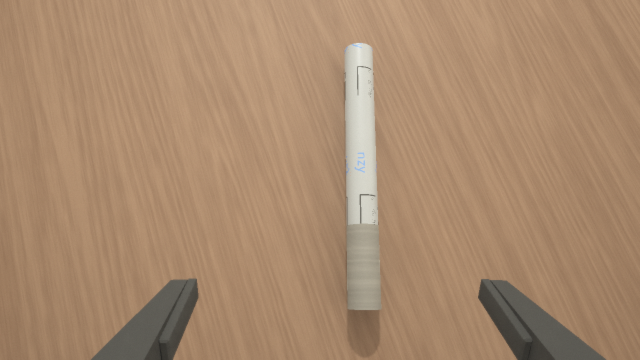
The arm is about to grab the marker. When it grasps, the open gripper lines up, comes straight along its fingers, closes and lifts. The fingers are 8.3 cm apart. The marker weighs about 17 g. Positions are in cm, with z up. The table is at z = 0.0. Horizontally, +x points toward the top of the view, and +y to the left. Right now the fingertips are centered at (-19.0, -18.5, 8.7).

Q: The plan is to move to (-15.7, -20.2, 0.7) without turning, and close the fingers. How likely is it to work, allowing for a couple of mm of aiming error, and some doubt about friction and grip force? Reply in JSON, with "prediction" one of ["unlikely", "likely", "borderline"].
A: {"prediction": "likely"}

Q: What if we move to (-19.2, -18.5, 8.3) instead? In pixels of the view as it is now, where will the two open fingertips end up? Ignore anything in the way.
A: (201, 292) and (473, 292)

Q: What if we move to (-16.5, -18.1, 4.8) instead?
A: (217, 221) and (422, 222)

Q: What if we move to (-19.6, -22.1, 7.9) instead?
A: (320, 305) and (582, 305)

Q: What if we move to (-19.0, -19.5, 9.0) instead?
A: (230, 287) and (516, 287)

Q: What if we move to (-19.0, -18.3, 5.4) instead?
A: (216, 287) and (437, 287)

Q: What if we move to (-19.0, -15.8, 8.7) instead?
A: (104, 287) and (389, 287)

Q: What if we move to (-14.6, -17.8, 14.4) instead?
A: (98, 37) and (544, 46)
